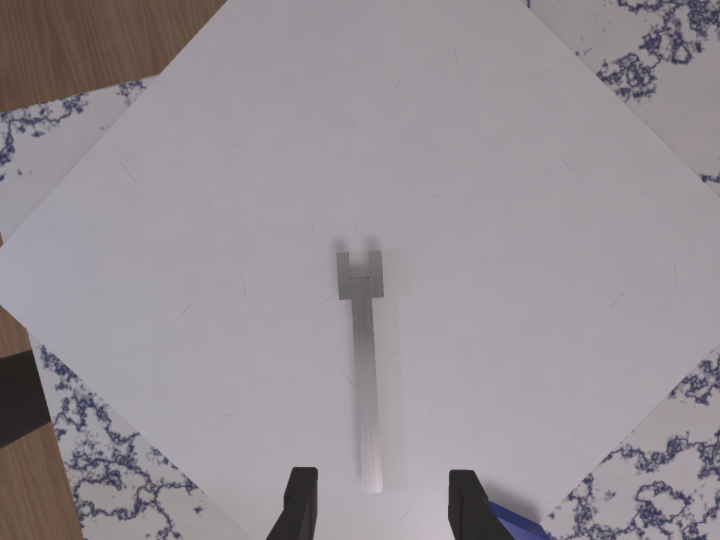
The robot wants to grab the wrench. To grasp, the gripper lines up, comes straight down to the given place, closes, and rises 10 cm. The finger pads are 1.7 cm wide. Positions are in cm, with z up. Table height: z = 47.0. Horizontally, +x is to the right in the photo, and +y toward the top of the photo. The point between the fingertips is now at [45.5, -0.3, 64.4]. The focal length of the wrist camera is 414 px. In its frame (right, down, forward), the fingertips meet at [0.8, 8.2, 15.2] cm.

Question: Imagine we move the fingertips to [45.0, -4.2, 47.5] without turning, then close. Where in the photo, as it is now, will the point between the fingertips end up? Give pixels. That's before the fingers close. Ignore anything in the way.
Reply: [364, 417]

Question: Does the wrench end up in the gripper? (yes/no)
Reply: yes

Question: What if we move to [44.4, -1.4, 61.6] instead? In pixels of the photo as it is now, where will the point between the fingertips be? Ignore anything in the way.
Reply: [354, 482]

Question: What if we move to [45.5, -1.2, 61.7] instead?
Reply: [379, 479]

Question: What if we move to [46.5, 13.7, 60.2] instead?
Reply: [401, 140]

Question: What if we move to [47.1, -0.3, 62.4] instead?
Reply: [418, 466]
